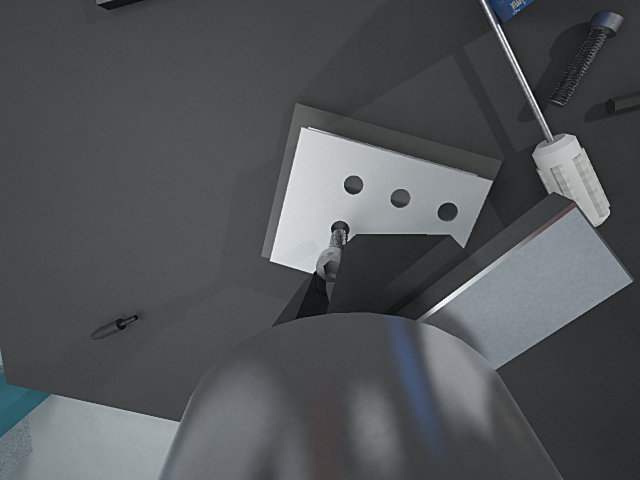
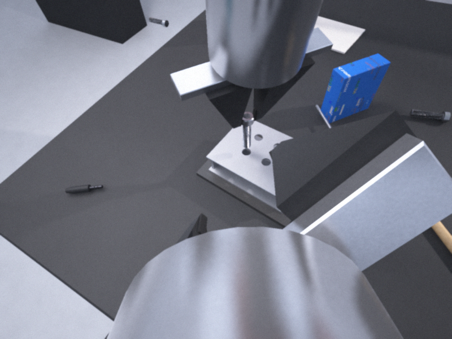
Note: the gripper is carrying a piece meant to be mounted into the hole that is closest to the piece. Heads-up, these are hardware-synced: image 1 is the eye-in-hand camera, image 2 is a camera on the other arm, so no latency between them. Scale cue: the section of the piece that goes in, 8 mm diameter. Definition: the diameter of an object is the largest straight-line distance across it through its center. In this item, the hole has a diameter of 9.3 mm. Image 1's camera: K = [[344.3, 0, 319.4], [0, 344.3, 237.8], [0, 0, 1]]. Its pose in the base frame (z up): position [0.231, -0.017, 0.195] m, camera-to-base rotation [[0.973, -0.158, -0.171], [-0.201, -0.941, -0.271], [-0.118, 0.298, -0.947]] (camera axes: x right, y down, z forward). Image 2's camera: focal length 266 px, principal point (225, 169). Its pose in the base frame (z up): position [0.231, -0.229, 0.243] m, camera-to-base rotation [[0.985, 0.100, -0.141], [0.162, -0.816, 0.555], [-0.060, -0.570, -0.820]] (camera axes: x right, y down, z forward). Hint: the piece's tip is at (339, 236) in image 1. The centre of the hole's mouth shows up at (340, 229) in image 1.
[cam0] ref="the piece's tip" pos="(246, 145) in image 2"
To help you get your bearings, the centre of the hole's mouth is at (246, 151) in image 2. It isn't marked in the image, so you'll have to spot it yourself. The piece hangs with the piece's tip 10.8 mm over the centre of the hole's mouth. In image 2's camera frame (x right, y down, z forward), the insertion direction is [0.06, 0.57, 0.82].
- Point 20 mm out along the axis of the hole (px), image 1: (337, 242)
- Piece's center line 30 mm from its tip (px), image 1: (334, 259)
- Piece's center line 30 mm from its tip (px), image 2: (246, 123)
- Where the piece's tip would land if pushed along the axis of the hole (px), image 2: (246, 152)
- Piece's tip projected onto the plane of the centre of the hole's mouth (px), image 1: (340, 230)

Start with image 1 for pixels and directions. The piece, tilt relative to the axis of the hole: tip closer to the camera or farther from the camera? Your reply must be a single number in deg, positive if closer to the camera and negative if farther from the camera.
0
